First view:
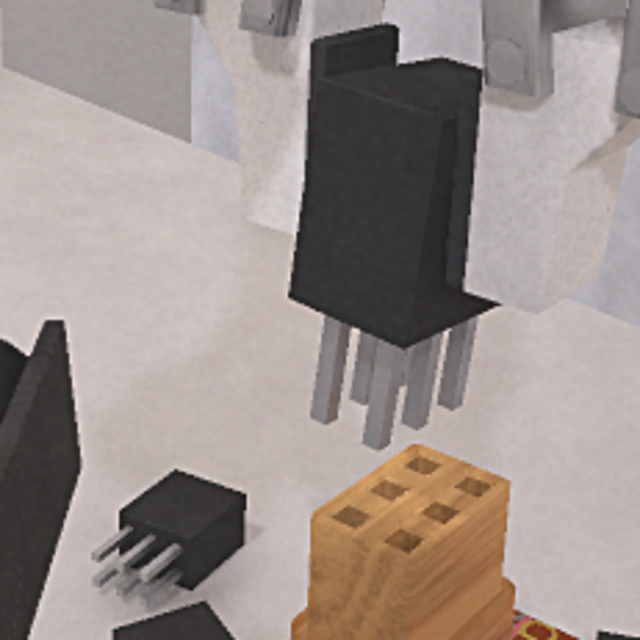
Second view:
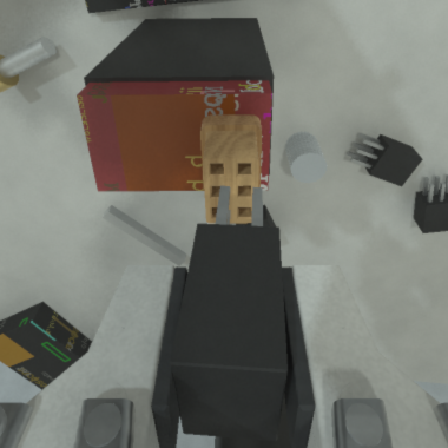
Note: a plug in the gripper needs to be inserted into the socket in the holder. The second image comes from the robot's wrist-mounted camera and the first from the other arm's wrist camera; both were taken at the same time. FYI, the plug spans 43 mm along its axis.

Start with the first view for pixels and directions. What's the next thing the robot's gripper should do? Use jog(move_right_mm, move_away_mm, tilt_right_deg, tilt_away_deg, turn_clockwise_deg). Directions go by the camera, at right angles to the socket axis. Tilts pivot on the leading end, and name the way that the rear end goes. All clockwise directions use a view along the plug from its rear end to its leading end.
jog(3.9, 1.2, -5, -2, -1)
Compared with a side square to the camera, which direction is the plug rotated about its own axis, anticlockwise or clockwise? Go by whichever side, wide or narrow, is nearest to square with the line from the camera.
Clockwise
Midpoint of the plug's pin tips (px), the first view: [387, 411]
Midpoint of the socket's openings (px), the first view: [413, 498]
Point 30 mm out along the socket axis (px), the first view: [427, 284]
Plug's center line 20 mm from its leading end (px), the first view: [412, 264]
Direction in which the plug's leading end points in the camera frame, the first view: [-0.15, 0.95, 0.29]
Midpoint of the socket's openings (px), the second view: [231, 192]
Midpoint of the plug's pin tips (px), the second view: [241, 213]
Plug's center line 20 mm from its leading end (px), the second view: [236, 281]
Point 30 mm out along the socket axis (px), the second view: [230, 276]
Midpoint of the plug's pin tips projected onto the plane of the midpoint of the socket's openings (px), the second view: [240, 183]
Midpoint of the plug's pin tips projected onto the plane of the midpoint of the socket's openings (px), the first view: [382, 501]
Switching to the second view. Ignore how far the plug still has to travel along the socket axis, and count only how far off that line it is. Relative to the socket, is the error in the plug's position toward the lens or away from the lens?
Toward the lens
